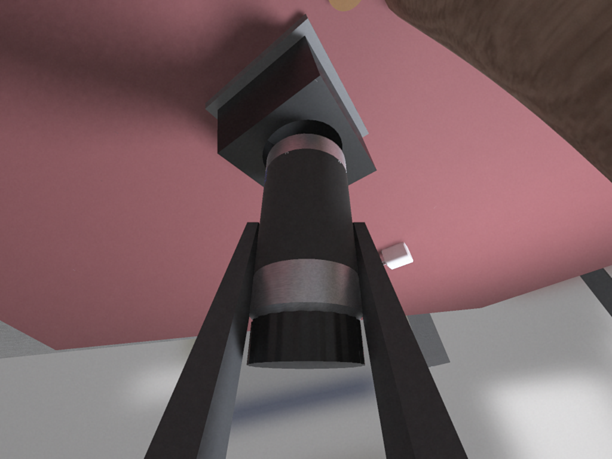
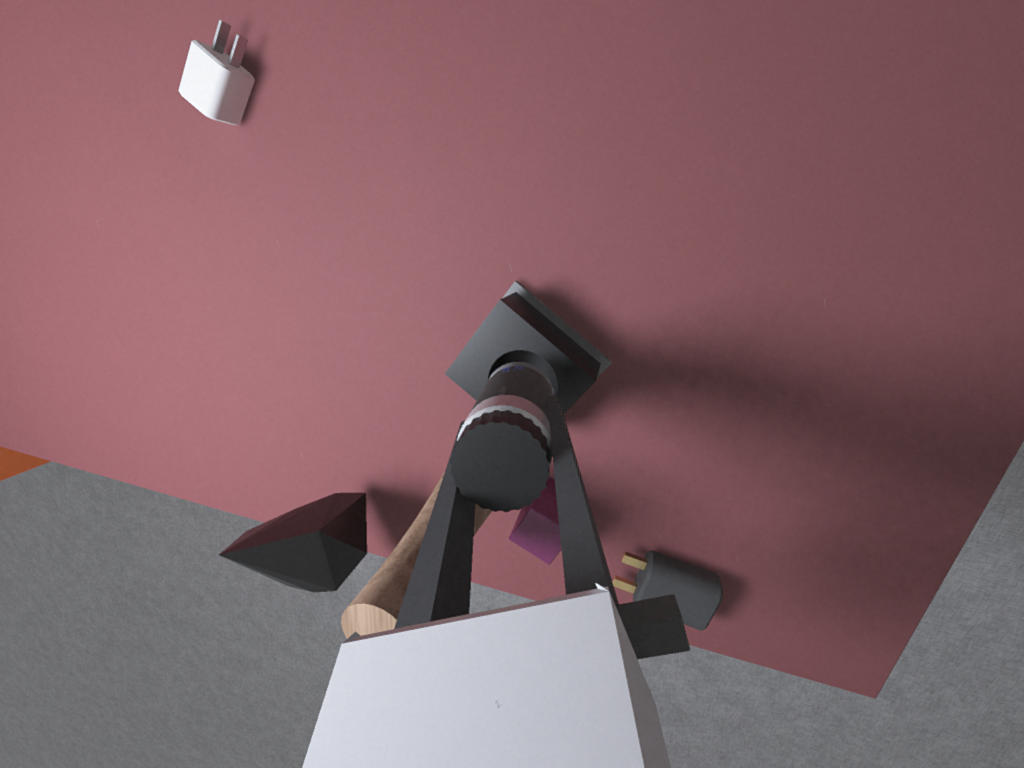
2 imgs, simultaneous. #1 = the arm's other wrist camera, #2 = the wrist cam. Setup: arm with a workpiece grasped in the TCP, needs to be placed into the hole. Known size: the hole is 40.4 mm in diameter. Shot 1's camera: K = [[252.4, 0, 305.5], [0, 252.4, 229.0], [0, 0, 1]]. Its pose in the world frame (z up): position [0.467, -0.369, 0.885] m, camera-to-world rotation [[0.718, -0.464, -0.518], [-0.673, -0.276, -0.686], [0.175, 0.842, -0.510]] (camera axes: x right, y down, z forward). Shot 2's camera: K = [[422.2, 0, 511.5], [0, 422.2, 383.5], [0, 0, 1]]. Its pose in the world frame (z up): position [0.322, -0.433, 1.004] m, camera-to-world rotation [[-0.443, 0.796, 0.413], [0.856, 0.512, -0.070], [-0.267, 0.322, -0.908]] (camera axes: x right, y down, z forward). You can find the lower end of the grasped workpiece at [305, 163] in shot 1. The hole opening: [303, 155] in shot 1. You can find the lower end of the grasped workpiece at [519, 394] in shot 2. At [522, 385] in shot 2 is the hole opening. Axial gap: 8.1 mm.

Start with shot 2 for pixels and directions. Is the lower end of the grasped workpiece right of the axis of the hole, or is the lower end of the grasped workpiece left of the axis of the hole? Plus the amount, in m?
right, 0.001 m
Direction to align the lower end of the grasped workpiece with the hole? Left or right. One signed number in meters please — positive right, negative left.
-0.001
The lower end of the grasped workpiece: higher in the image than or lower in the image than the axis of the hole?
lower
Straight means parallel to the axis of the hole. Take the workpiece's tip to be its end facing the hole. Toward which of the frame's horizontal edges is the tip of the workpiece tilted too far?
Toward the bottom edge
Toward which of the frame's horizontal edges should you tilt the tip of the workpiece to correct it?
Toward the top edge
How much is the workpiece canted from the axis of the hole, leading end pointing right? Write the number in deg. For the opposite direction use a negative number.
-9.6
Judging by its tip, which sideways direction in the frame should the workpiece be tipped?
Right
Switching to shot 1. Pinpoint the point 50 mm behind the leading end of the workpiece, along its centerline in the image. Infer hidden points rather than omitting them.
[305, 259]
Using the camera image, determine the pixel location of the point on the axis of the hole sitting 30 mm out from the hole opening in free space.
[314, 202]
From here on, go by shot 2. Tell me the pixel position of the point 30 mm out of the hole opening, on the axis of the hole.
[507, 404]
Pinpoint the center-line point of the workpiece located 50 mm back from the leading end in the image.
[509, 429]
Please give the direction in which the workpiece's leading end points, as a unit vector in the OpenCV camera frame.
[0.10, -0.28, 0.95]
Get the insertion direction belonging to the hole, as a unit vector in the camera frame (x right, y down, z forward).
[0.27, -0.32, 0.91]
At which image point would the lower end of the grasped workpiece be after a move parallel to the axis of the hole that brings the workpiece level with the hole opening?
[523, 389]
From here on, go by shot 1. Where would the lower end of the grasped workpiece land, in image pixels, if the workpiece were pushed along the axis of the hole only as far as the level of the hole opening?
[303, 152]
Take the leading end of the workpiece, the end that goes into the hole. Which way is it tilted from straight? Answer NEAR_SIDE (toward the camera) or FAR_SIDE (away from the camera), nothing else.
FAR_SIDE
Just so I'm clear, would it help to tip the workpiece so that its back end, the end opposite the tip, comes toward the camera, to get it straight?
No
